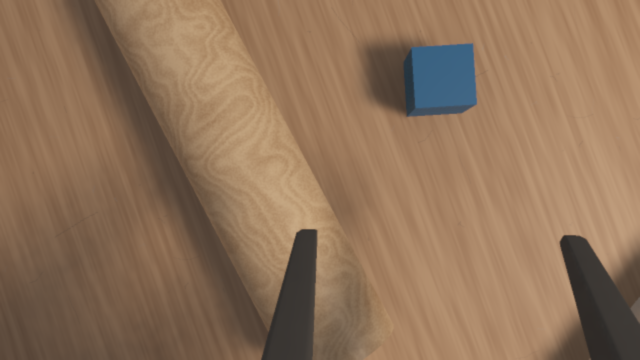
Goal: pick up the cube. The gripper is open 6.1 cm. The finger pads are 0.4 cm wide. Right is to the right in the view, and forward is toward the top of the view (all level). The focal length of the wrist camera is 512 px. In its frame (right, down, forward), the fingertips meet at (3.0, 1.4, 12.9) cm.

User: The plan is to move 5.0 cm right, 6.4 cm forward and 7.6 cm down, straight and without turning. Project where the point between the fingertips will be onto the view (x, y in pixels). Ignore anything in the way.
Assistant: (524, 59)

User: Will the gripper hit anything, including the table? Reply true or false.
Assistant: true

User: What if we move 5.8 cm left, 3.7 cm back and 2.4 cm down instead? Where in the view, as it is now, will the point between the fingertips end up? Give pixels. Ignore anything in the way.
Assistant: (229, 350)

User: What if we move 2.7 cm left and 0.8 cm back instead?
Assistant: (330, 266)

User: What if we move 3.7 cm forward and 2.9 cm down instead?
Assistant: (419, 109)

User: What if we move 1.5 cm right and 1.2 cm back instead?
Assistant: (500, 284)

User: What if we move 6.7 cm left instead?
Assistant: (174, 235)

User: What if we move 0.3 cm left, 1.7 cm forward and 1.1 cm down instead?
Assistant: (420, 169)

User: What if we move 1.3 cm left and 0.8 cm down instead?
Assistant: (383, 233)

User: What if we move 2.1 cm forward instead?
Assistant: (438, 152)
